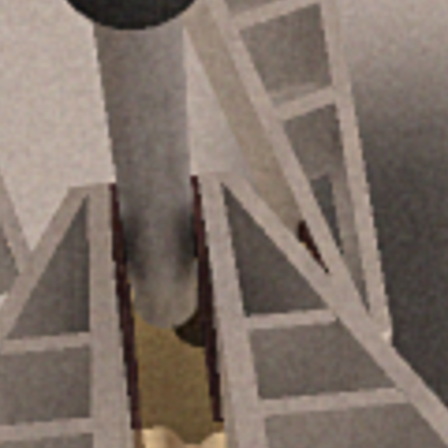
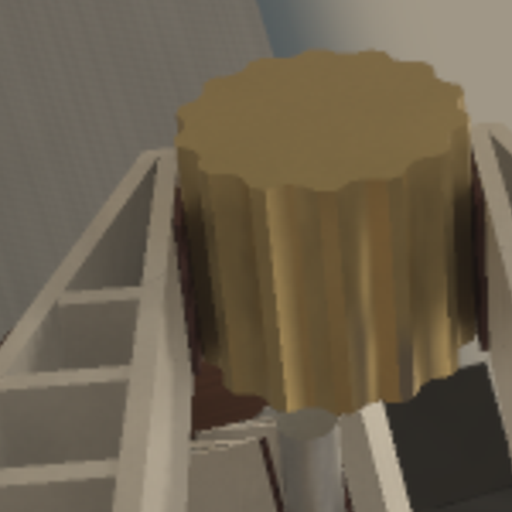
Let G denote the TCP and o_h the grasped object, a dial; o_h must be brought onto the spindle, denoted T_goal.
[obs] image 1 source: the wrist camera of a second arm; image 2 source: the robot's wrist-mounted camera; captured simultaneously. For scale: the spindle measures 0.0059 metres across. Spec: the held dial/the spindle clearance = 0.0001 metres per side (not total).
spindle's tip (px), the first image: (164, 297)
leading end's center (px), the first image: (201, 317)
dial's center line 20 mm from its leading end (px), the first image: (204, 376)
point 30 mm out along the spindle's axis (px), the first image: (174, 390)
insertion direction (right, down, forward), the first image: [-0.04, -0.39, -0.92]
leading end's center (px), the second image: (338, 327)
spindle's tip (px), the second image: (307, 420)
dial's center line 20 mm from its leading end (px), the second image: (323, 139)
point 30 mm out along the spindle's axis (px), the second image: (281, 147)
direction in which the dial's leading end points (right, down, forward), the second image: [0.05, 0.87, 0.49]
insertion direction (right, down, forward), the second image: [0.05, 0.87, 0.49]
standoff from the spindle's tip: 10.8 mm
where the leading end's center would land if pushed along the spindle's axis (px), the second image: (345, 419)
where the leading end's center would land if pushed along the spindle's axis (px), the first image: (200, 279)

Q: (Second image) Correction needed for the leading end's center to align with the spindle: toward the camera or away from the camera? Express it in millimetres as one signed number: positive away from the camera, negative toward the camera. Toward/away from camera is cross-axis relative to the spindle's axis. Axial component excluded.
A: 0.5

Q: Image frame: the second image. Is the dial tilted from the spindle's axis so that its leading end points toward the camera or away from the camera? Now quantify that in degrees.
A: 0 degrees

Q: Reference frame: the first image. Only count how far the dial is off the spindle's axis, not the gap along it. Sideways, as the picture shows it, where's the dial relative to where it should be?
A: Too far right

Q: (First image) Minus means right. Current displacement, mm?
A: -3.4 mm

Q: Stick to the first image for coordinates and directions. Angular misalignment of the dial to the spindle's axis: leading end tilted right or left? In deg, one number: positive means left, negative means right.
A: 0
